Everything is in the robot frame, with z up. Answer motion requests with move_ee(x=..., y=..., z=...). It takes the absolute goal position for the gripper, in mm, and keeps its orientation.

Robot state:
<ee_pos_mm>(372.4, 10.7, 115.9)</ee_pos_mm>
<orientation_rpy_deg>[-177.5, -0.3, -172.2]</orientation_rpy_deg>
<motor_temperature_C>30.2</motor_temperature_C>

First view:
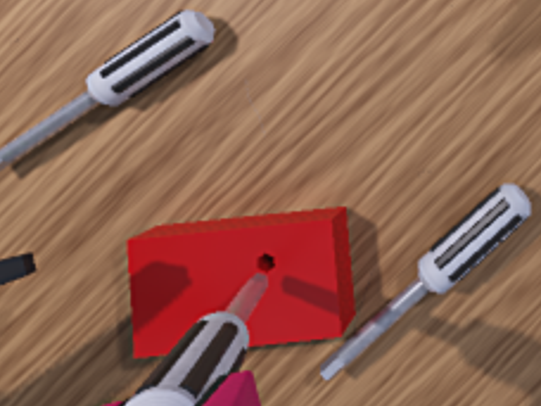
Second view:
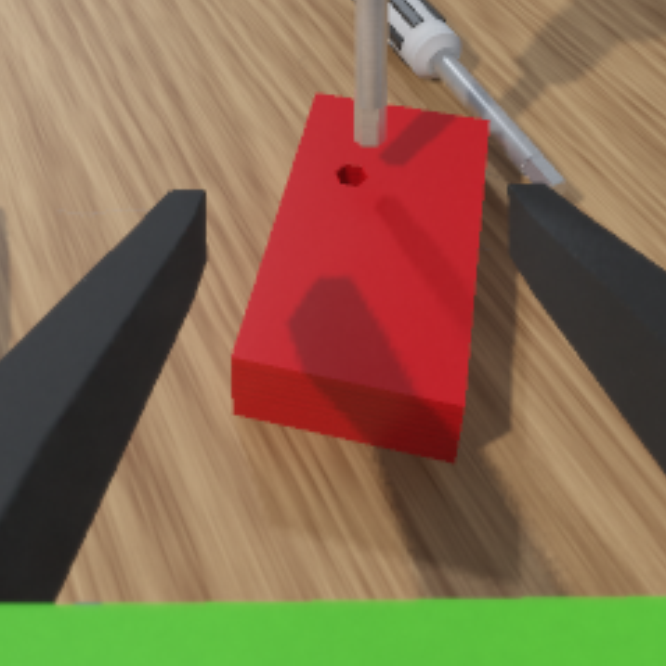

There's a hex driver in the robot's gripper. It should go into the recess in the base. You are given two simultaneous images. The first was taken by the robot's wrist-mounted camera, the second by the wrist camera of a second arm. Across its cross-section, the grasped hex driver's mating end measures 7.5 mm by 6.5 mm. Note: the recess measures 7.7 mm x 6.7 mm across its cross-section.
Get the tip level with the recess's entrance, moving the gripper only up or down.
move_ee(x=372.4, y=10.7, z=106.1)
